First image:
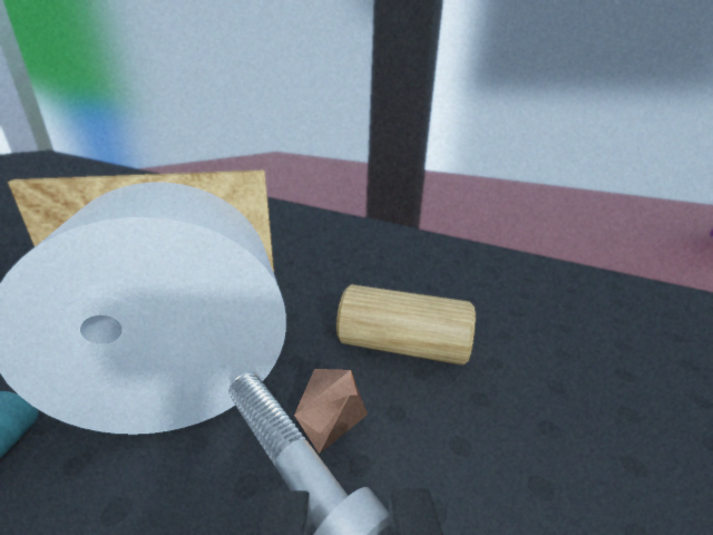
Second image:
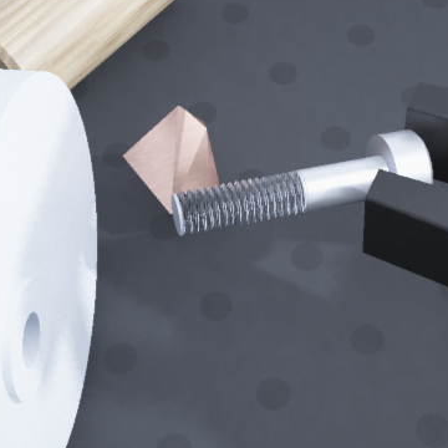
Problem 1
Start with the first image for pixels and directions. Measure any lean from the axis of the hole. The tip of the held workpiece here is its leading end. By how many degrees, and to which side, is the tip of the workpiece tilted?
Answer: 21° to the left
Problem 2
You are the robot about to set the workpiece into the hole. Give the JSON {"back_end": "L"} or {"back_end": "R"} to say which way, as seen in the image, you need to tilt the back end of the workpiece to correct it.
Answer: {"back_end": "L"}
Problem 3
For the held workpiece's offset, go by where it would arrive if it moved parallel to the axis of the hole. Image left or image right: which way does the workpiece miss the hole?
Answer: Image right
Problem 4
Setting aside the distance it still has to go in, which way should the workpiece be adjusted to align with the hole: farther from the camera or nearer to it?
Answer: Nearer
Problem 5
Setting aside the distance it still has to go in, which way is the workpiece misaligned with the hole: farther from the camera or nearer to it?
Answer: Farther
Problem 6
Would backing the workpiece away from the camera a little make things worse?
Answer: Yes
